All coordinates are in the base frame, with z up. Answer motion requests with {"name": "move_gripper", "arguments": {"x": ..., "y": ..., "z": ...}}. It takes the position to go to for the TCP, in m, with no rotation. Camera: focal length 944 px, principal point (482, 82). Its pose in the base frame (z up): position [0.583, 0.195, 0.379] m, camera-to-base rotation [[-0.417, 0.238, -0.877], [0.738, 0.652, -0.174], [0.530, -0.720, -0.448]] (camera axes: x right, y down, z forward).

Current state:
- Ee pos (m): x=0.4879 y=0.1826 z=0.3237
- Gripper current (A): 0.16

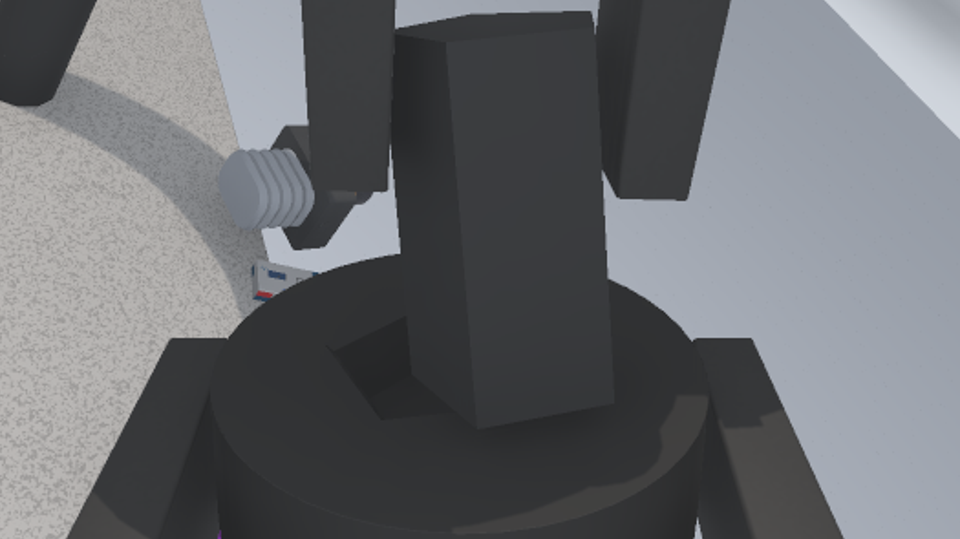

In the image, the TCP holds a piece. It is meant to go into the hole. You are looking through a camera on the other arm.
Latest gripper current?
0.16 A

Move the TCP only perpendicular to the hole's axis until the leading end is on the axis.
{"name": "move_gripper", "arguments": {"x": 0.4862, "y": 0.1731, "z": 0.3172}}
